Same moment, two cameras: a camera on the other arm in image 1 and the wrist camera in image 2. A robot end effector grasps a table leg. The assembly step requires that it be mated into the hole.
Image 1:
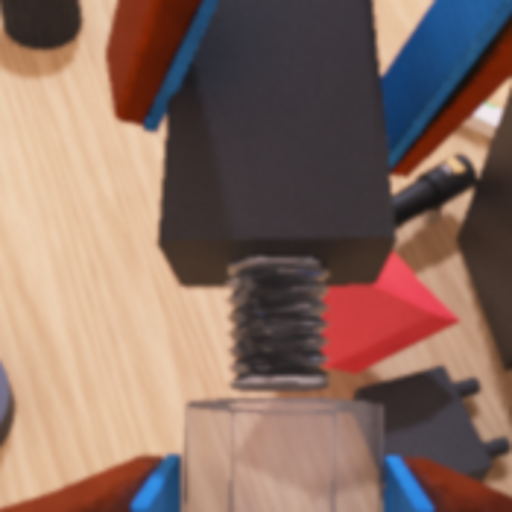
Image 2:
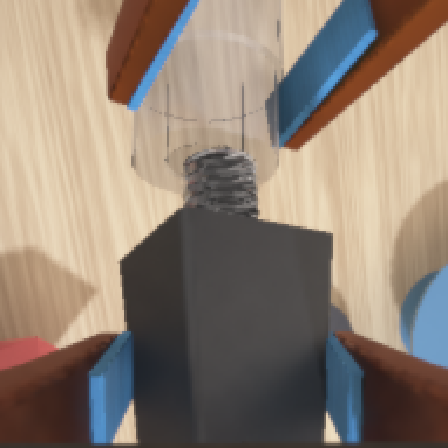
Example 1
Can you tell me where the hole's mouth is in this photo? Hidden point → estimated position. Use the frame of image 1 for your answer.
(283, 406)
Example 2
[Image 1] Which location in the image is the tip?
(279, 388)
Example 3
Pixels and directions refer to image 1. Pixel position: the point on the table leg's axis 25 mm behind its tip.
(277, 224)
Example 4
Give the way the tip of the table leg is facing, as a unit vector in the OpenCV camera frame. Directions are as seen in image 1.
[0.01, 1.00, 0.01]
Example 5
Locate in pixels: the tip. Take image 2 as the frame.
(219, 165)
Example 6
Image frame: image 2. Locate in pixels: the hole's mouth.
(205, 164)
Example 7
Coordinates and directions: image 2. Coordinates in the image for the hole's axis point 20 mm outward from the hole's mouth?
(204, 252)
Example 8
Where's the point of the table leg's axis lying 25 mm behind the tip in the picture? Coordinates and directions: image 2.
(223, 279)
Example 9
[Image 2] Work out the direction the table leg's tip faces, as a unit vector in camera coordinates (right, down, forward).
[-0.03, -0.97, 0.24]
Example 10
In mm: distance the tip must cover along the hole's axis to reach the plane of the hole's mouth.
2.3 mm
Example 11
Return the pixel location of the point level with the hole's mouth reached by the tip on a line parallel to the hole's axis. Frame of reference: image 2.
(219, 155)
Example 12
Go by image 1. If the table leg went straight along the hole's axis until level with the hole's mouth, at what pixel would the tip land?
(279, 403)
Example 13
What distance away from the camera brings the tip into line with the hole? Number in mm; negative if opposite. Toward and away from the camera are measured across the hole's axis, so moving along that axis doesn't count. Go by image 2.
4.4
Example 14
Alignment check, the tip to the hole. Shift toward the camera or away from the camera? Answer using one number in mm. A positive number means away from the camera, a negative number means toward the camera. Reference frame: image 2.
4.4
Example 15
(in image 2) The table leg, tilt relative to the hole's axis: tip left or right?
left
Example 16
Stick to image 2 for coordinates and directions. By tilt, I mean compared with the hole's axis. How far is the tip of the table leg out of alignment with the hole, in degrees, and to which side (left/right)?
2 degrees, left
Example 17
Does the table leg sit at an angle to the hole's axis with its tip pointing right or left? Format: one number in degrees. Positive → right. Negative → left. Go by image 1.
1
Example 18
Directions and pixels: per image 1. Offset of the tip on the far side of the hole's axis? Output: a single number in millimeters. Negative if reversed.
-5.3
